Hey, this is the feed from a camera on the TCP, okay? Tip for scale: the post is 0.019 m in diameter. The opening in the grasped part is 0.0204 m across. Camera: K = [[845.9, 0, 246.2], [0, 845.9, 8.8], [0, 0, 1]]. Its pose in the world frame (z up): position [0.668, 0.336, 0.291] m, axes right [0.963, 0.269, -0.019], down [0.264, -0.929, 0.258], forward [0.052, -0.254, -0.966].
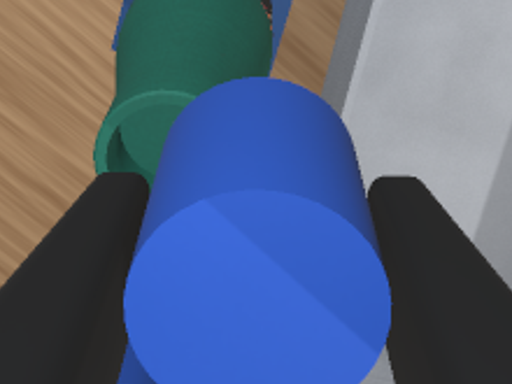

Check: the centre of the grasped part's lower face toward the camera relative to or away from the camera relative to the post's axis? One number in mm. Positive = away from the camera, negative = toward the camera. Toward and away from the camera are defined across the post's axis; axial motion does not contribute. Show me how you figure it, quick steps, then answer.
Leading end at (258, 168), post at (166, 161)
Gap along the axis ≈ 8.1 mm
Pushed straight on, it lands at (259, 140)
Its miss has a component of 33.1 px toward the camera
Scale that way ≈ 7.25 px/mm
Offset = 33.1 / 7.25 = 4.6 mm
So: -4.6

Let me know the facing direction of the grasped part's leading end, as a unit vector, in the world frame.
[0.00, 0.00, -1.00]

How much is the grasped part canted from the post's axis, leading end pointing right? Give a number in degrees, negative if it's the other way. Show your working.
Leading end at (258, 168)
20 mm back along its center line: (257, 261)
If it were straight, that would be at (257, 261)
The difference has a component of 0.0 px left
At about 10.57 px/mm, that's 0.0 / 10.57 = 0.0 mm
Its tail end leans asin(0.0 / 20) = 0° that way
So: 0

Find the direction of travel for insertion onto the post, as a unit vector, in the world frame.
[0.00, 0.00, -1.00]

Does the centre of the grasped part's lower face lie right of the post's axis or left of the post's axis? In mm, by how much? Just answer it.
right, 11.2 mm

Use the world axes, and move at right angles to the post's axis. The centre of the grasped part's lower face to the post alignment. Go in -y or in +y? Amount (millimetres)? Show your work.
Move right ≈ -11.2 mm, along [0.99, 0.14, 0.00]
Move away from the camera ≈ 4.6 mm, along [0.14, -0.99, 0.00]
y: -11.2 × 0.14 + 4.6 × -0.99 = -6.1 mm
So: -y, 6.1 mm

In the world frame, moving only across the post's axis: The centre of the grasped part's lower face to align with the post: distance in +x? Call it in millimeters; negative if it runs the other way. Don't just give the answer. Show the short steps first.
Move right ≈ -11.2 mm, along [0.99, 0.14, 0.00]
Move away from the camera ≈ 4.6 mm, along [0.14, -0.99, 0.00]
x: -11.2 × 0.99 + 4.6 × 0.14 = -10.4 mm
So: -10.4
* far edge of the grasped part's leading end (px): (245, 254)
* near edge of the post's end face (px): (175, 91)
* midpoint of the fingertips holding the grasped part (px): (258, 219)
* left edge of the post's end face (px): (93, 151)
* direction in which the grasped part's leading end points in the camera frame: [0.02, -0.26, 0.97]
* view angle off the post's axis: 26°
